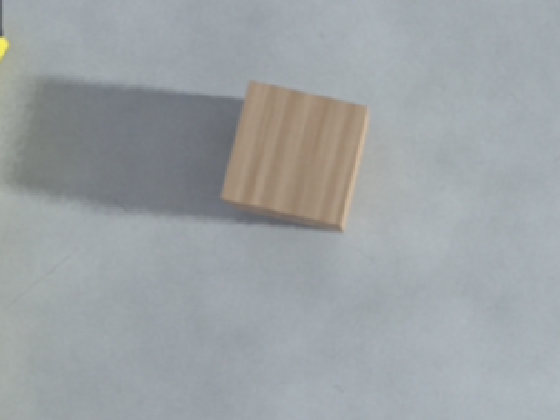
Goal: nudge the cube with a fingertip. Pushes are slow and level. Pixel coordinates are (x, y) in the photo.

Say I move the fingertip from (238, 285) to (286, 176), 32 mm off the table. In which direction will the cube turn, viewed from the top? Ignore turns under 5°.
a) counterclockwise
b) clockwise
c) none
c
